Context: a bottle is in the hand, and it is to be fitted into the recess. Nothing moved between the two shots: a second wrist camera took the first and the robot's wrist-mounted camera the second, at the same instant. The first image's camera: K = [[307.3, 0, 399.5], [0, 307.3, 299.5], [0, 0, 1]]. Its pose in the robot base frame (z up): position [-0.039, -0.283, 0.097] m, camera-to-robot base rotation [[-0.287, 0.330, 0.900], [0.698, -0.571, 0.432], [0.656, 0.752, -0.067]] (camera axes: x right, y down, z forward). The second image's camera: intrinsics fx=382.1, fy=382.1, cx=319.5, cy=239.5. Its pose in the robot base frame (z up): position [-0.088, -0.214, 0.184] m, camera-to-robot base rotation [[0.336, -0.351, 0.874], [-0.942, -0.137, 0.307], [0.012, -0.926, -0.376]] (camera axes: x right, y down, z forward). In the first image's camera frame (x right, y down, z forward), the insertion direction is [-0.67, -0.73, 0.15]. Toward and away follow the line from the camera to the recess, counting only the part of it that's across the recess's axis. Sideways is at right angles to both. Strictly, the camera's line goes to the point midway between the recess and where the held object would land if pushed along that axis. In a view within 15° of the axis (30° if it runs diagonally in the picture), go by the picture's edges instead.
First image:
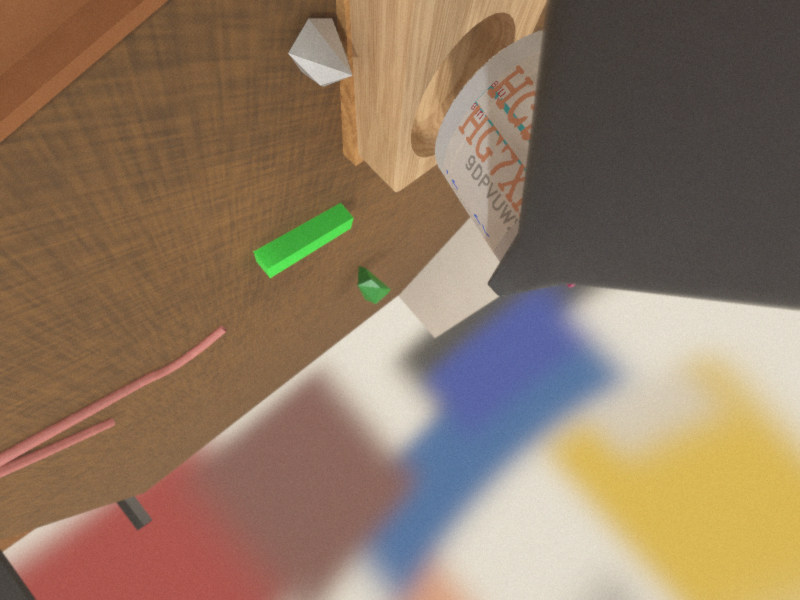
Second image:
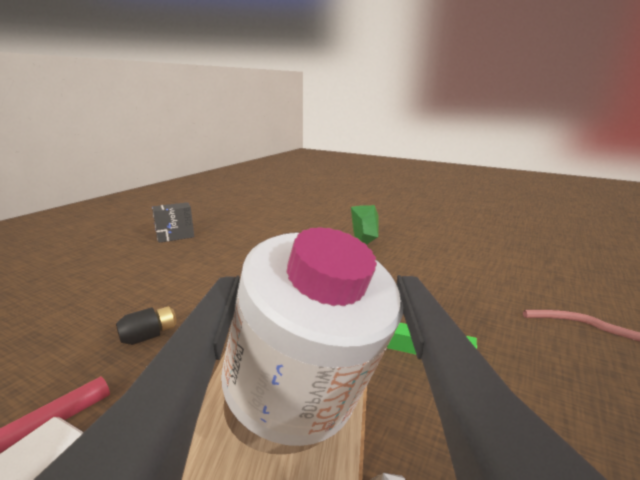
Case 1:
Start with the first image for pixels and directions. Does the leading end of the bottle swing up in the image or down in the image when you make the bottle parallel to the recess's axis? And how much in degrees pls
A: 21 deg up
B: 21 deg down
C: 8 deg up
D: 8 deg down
D
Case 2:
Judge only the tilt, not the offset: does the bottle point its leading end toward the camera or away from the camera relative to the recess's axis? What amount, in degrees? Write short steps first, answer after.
If it were straight, the bottle would be seen about 72° from end-on
It's seen about 58° from end-on
Its rear end leans 72 - 58 = 14° toward the camera, so its leading end points away from the camera
Final answer: Away, 14 deg
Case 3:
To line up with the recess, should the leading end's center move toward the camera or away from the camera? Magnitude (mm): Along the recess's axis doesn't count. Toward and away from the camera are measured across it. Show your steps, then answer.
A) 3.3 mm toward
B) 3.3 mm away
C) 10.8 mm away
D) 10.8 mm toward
The first image: leading end at [499, 114], recess at [461, 96]
The second image: leading end at [289, 380], recess at [286, 395]
Let g be the gap along the axis, d the offset away from the first image's camera, and s the offset downward in the first image
s ≈ -4.4 mm
In the first image it looks 16.5 mm out along the axis: 0.91 g + 0.41 d + 0.01 s = 16.5
In the second image it looks 2.0 mm across the axis (right is positive): -0.53 d + 0.85 s = 2.0
Solving: g = 23.1 mm, d = -10.8 mm
Final answer: C
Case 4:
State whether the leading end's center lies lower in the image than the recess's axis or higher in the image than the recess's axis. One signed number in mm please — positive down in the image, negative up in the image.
-4.4
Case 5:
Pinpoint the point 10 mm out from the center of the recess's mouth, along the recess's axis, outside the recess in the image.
[476, 110]
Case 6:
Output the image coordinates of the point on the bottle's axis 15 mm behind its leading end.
[519, 140]
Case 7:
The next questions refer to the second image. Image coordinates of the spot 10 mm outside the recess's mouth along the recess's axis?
[285, 381]
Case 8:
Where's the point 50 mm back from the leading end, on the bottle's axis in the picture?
[318, 301]
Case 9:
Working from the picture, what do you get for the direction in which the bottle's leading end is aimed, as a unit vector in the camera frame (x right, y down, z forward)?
[-0.26, 0.81, 0.52]
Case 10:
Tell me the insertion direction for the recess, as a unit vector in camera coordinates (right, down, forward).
[0.00, 0.89, 0.45]
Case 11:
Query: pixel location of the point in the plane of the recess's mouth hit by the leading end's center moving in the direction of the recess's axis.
[291, 414]
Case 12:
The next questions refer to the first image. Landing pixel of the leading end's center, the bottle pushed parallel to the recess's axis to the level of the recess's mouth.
[460, 79]
